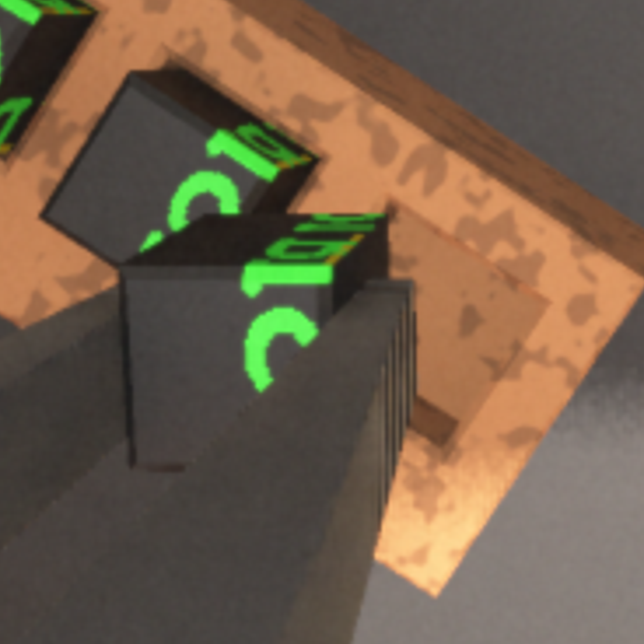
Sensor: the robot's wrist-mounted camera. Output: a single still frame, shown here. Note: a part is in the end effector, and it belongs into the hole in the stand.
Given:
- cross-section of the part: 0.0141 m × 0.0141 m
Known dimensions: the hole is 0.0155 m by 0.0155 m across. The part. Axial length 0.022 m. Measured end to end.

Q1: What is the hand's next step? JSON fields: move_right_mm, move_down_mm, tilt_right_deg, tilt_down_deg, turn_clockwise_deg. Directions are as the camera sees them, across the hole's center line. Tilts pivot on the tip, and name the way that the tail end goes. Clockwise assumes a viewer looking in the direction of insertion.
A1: {"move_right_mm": 6.1, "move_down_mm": 4.4, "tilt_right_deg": 0, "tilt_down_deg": -4, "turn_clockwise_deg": 34}
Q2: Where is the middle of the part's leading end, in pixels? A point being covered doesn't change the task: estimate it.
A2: (302, 300)
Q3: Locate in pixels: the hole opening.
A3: (413, 328)
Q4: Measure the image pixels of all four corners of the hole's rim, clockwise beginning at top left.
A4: (386, 203), (538, 304), (440, 451), (289, 352)
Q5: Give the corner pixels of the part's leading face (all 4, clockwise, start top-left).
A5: (219, 221), (380, 222), (385, 378), (227, 377)
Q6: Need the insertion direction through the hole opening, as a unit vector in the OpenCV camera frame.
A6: [0.02, -0.12, 0.99]
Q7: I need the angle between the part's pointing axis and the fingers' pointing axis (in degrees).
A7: 0.0 degrees
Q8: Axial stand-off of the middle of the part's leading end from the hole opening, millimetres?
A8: Can't tell exactly when looking along the axis: roughly 2 to 19 mm. A side view would help.
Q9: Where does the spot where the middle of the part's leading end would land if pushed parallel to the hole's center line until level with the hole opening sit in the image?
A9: (341, 277)
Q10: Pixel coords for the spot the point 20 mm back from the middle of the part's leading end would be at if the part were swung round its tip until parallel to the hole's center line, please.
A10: (231, 344)
